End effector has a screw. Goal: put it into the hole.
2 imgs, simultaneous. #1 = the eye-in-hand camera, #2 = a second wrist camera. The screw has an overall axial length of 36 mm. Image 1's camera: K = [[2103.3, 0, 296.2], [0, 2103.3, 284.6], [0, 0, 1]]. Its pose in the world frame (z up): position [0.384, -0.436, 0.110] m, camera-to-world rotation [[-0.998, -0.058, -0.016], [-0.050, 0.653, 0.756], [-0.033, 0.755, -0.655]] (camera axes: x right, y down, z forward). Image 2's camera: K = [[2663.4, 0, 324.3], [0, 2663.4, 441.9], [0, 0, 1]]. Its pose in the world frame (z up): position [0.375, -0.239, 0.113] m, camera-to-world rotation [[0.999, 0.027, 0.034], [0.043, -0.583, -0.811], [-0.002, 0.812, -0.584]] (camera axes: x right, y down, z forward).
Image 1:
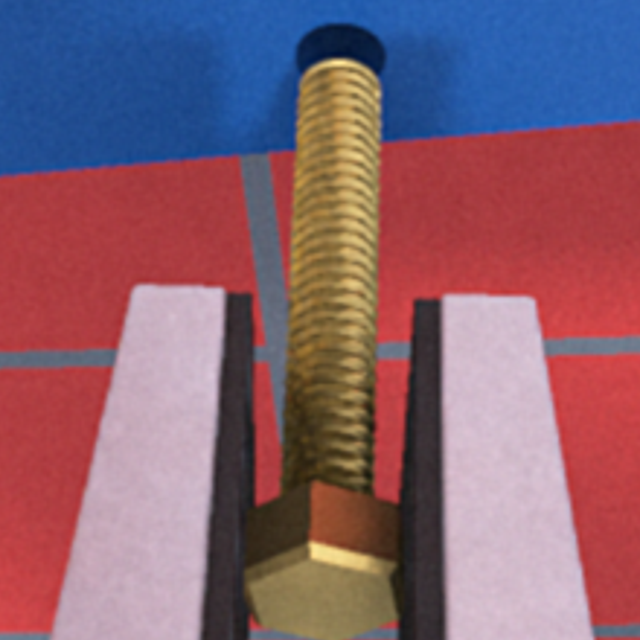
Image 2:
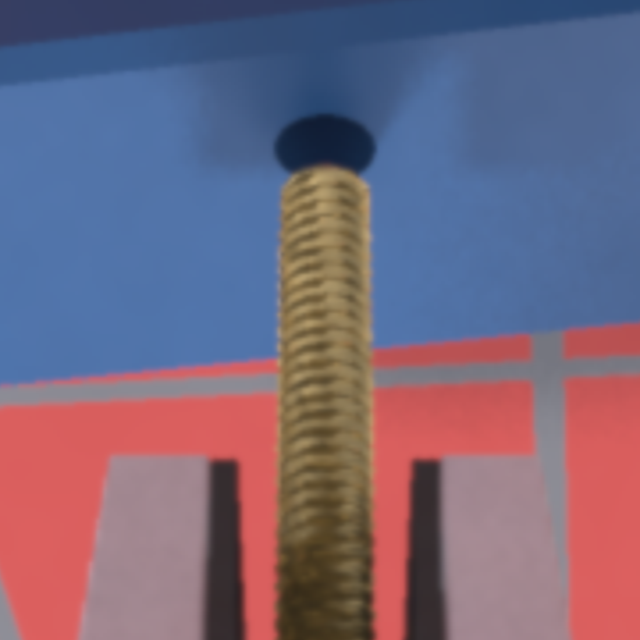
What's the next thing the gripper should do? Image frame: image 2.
It's lined up and straight, so guide it straight in.
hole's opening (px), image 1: (340, 57)
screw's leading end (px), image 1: (339, 86)
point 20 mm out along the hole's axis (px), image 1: (333, 306)
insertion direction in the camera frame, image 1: [0.03, -0.76, 0.65]
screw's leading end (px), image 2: (325, 193)
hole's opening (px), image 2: (325, 149)
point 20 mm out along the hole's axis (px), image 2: (324, 446)
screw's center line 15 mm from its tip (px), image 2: (325, 416)
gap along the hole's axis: 2.9 mm
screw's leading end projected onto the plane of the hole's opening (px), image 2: (325, 153)
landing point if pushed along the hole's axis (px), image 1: (340, 53)
